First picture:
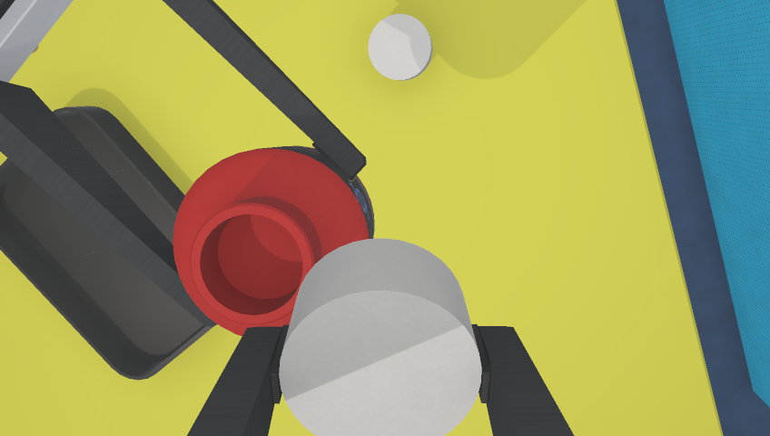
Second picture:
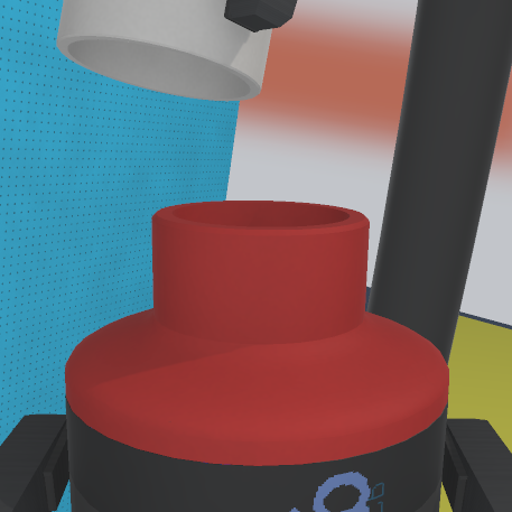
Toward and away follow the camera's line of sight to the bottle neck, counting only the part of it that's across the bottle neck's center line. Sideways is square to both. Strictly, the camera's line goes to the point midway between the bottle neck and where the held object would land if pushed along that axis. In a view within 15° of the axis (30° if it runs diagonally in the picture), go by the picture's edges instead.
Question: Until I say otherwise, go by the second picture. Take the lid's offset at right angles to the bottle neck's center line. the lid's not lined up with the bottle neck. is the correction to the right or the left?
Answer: to the right

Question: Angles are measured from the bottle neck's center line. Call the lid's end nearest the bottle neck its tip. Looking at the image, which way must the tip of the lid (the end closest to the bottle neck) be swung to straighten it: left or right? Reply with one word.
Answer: right

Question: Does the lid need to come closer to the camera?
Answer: Yes.

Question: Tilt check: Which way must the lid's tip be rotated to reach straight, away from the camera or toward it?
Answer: The tip must be rotated 10.2° away from the camera.

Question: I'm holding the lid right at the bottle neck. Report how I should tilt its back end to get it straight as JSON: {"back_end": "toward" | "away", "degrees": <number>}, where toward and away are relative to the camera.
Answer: {"back_end": "toward", "degrees": 10.2}
